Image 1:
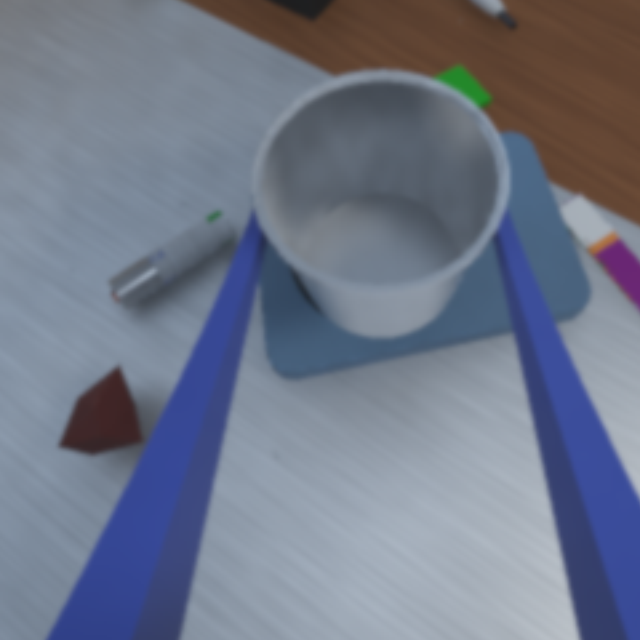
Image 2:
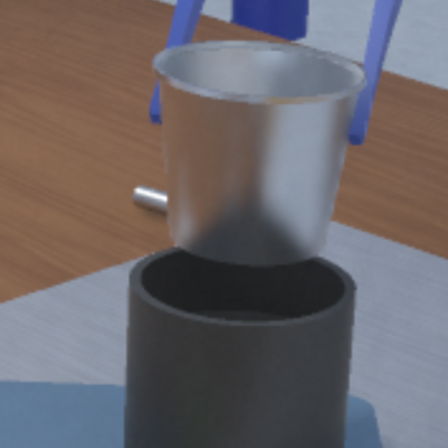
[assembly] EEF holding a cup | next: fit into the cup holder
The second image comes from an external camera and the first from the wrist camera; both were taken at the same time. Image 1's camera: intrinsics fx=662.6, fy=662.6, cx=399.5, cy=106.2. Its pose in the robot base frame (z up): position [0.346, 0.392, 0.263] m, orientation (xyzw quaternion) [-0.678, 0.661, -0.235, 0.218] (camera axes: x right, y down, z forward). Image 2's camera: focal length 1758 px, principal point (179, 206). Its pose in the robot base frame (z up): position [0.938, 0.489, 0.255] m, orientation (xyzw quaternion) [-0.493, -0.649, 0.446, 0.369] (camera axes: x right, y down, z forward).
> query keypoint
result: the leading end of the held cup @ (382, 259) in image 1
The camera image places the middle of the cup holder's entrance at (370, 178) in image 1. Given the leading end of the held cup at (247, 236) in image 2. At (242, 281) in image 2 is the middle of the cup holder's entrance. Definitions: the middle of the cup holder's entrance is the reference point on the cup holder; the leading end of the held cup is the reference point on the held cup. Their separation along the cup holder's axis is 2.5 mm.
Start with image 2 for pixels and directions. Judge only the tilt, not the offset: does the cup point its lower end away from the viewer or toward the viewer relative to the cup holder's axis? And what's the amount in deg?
0°
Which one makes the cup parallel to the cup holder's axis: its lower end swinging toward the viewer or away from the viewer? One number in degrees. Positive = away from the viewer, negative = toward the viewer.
0
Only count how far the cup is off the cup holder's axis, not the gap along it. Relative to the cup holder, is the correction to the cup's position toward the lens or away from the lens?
Toward the lens
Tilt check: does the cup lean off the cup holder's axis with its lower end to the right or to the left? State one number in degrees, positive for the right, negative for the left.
-1
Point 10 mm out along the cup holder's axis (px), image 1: (369, 162)
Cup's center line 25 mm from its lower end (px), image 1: (381, 222)
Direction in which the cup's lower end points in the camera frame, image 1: [-0.01, 0.61, 0.79]
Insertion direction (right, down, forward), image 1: [-0.03, 0.61, 0.79]
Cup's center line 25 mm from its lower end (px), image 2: (253, 159)
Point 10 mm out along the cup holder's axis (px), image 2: (244, 249)
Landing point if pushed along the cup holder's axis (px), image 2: (247, 244)
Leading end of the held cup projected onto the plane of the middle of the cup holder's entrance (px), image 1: (381, 263)
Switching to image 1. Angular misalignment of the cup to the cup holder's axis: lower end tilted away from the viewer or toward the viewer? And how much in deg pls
0°
